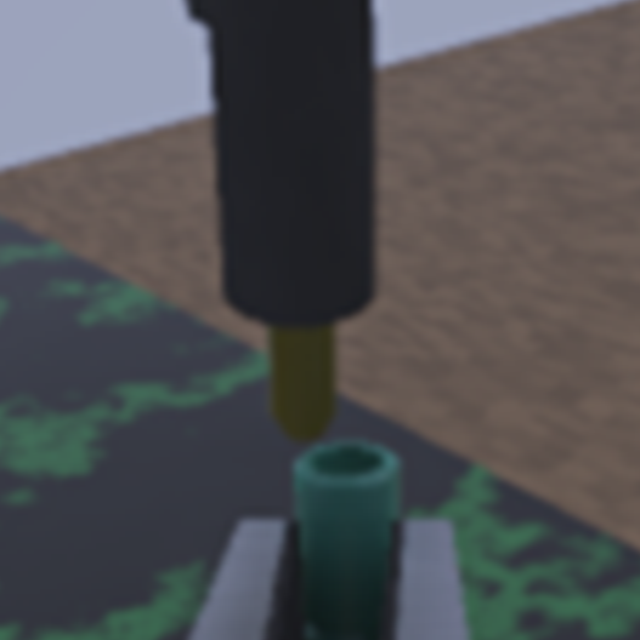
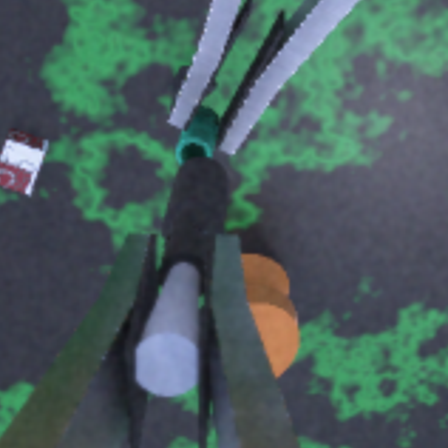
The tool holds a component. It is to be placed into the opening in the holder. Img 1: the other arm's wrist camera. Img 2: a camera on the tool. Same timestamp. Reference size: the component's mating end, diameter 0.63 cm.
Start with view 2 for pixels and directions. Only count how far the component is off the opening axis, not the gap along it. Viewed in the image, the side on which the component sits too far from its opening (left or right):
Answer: Right
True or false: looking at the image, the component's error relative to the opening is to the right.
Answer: True
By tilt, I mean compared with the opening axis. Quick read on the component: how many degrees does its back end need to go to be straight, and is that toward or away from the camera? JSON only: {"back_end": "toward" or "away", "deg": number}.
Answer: {"back_end": "away", "deg": 10.1}
